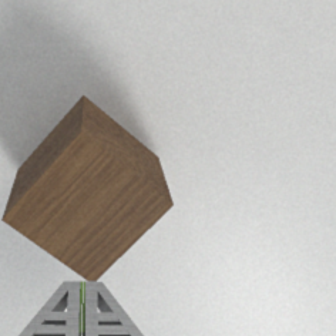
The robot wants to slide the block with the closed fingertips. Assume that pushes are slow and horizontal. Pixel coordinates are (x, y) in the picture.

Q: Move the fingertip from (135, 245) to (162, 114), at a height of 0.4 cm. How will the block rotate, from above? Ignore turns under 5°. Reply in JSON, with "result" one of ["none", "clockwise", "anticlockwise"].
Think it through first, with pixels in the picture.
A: In the picture, it goes mostly up.
The center of mass is at (87, 185). Projected to the push's height, it's at (88, 166).
The push's line passes right of the center of mass.
Pushing up, right of the center of mass, turns it counterclockwise.
Answer: {"result": "anticlockwise"}
